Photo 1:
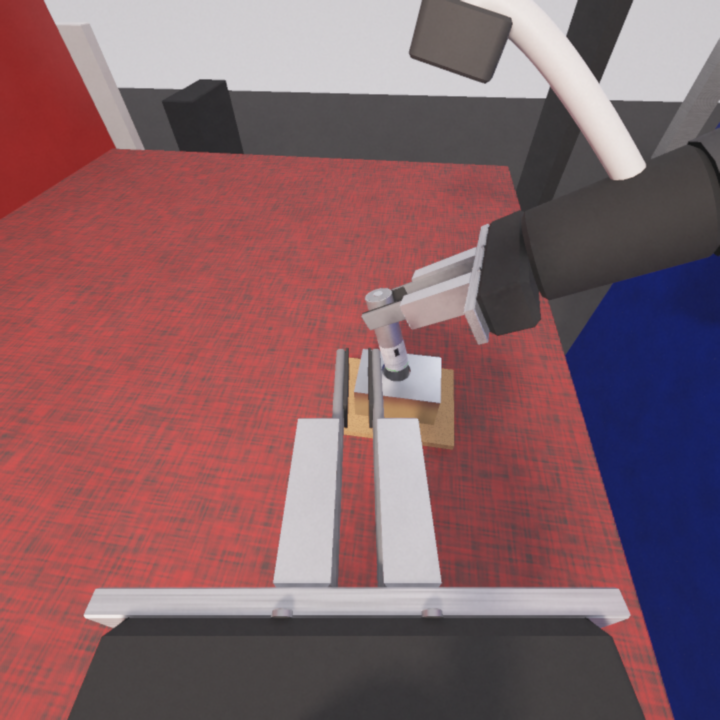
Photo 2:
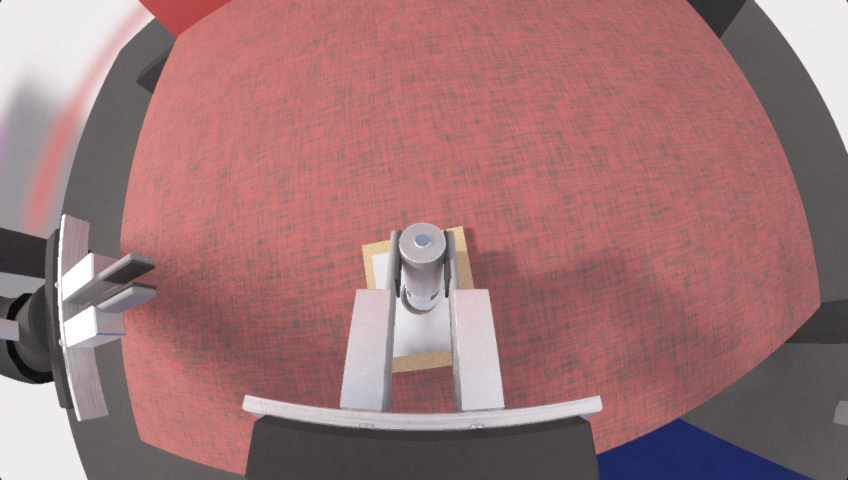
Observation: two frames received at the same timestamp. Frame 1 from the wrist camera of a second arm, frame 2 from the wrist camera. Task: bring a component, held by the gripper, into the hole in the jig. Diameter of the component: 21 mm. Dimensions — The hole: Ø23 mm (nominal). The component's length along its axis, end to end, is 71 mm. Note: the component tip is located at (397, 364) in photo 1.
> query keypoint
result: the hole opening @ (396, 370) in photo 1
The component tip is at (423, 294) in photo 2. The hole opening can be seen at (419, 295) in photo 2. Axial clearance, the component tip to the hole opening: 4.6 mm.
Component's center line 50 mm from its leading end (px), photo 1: (384, 316)
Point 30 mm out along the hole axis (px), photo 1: (398, 347)
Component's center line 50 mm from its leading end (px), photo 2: (422, 261)
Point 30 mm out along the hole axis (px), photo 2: (411, 294)
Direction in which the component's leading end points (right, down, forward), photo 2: [0.00, 0.50, 0.86]
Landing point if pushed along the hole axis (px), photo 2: (423, 295)
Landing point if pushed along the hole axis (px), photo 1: (396, 367)
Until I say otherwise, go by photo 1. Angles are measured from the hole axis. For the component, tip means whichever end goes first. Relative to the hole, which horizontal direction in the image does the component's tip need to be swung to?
Left
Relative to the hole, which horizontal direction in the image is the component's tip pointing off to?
Right
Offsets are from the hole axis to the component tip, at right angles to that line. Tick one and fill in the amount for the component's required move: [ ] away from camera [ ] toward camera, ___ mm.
Toward camera, 3.0 mm
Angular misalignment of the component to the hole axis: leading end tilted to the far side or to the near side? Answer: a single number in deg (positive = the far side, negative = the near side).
-11
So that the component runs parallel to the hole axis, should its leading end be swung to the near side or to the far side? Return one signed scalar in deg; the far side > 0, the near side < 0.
+11
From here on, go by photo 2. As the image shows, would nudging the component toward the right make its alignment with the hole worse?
Yes
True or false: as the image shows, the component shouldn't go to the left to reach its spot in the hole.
False
